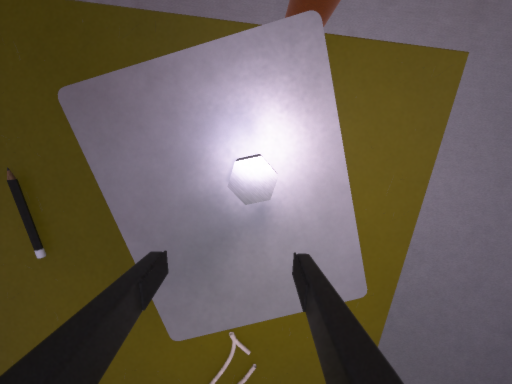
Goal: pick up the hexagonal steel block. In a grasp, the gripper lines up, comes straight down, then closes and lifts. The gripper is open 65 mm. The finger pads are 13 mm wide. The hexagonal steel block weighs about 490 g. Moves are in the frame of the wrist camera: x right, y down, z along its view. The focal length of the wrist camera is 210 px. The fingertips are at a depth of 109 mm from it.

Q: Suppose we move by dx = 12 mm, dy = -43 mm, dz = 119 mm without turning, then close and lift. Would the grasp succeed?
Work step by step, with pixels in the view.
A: Open fingertips: [224, 185] and [284, 187]
Their height above the table: 19 mm
Way in: clear.
The fingers overlap it by 15 mm from their tips.
Width at the pads: 48 mm
Once gripped, the pads press on it about 5° from head-on.
Weight: about 490 g
Center of mass: [252, 178], 9 mm horizontally from the middle of where it's gripped
The pads can hold that.
Answer: Yes.
